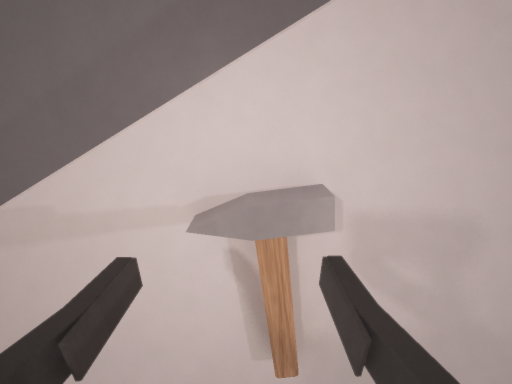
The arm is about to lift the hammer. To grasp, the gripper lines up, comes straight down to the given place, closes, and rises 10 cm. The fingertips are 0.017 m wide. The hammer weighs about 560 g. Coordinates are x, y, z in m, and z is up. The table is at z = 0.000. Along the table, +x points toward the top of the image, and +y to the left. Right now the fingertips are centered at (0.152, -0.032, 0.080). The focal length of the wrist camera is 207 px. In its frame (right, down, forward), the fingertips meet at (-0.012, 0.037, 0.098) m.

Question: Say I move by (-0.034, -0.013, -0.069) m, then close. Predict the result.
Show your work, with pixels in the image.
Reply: Open fingertips: (205, 246) and (306, 245)
Their height above the table: 0.011 m
Way in: clear.
The fingers overlap it by 0.010 m from their tips.
Width at the pads: 0.026 m
Once gripped, the pads press on it head-on.
Weight: about 560 g
Center of mass: (273, 224), 0.022 m horizontally from the middle of where it's gripped
The pads can hold that.
Answer: It's held firmly, and lifts cleanly.

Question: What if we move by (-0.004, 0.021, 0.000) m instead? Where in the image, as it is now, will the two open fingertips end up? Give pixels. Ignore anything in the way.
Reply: (96, 279) and (275, 277)

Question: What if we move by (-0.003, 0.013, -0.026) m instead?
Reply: (140, 245) and (284, 245)

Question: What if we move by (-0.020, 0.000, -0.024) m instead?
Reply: (166, 270) and (305, 269)

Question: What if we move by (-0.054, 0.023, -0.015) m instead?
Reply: (131, 325) and (267, 323)

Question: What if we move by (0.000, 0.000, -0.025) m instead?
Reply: (162, 241) and (307, 240)

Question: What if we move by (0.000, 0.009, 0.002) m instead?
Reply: (118, 275) and (303, 273)

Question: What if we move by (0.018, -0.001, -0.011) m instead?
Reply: (145, 226) and (318, 226)
